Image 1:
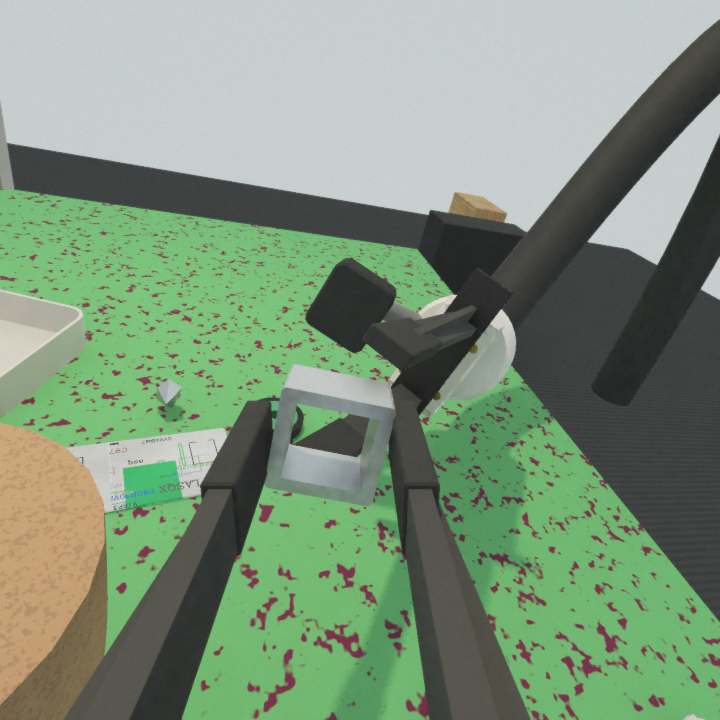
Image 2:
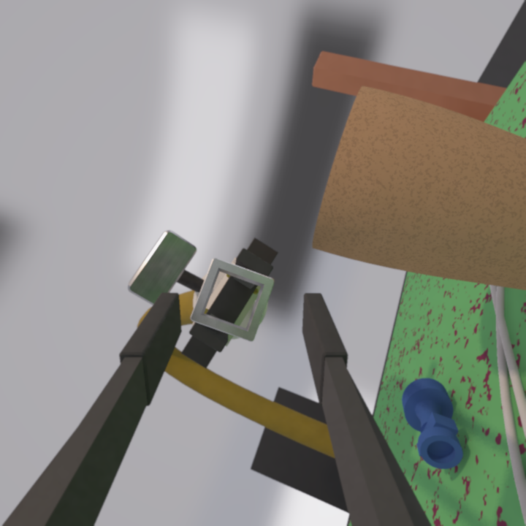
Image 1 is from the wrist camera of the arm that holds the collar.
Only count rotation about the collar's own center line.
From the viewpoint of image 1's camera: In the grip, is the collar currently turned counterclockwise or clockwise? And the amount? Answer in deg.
clockwise, 12°

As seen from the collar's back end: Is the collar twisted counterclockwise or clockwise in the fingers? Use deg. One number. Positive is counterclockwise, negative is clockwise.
-12

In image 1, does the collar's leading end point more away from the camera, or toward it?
away

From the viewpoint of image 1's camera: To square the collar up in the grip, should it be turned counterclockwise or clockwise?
counterclockwise

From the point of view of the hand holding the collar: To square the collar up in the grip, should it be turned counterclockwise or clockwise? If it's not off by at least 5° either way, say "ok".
counterclockwise
